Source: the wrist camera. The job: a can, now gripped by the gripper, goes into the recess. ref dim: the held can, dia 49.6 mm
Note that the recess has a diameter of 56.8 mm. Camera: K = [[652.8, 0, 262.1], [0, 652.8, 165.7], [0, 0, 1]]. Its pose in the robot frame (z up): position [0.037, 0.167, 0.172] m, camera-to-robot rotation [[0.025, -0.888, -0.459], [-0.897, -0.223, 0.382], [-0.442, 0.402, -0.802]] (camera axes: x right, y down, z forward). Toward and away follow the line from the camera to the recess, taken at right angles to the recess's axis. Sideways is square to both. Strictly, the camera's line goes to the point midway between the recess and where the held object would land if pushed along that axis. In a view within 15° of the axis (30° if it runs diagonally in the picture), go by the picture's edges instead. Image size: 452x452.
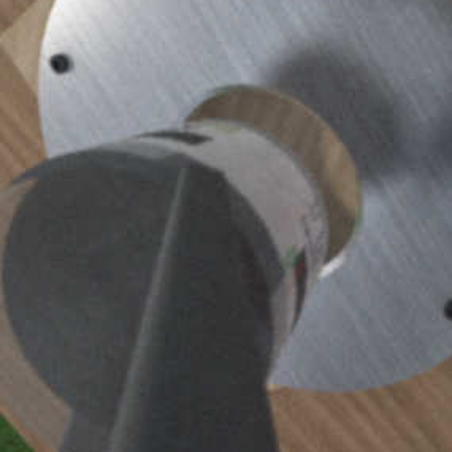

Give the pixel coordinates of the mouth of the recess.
(257, 190)
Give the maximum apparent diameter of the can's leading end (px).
199
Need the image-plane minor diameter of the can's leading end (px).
184
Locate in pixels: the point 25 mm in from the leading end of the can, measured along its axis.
(183, 257)
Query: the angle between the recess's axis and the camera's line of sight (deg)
38.5
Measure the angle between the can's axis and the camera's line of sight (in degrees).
22.3
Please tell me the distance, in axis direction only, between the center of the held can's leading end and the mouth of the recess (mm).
30.8
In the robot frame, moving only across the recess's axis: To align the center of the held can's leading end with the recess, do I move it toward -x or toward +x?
-x
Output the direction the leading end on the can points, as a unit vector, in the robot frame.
[-0.30, 0.19, -0.93]
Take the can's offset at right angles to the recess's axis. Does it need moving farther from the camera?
Yes.
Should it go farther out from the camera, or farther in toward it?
Farther out from the camera, 9.6 mm.
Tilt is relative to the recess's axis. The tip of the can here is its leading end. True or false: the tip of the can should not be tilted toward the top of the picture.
False
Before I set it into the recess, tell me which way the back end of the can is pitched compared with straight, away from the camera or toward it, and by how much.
Toward the camera by 20.7°
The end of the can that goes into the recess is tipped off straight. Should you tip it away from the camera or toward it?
toward
